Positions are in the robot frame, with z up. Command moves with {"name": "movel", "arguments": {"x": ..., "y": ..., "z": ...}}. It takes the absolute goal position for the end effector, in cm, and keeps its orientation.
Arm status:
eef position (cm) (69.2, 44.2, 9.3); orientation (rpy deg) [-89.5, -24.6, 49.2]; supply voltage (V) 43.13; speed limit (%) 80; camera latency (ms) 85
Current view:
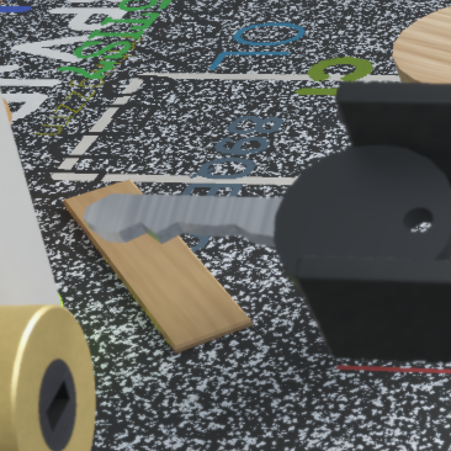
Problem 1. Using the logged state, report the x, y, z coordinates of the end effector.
(69.2, 44.2, 9.3)
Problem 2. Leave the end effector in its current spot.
{"name": "movel", "arguments": {"x": 69.2, "y": 44.2, "z": 9.3}}
